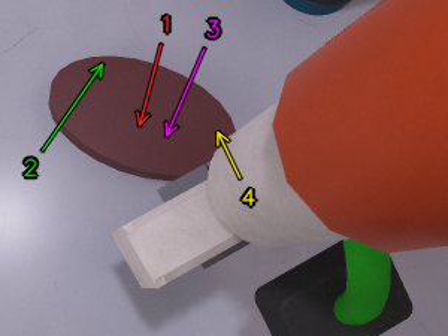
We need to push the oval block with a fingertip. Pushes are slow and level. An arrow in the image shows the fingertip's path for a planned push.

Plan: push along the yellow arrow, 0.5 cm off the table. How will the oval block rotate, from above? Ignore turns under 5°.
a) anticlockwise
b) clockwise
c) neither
a
